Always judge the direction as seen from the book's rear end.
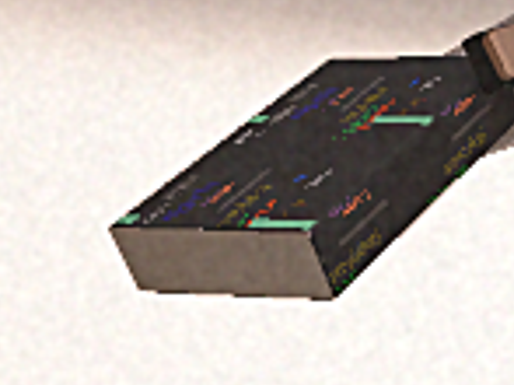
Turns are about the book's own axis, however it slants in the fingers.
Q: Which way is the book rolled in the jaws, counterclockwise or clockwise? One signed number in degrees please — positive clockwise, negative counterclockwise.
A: -23
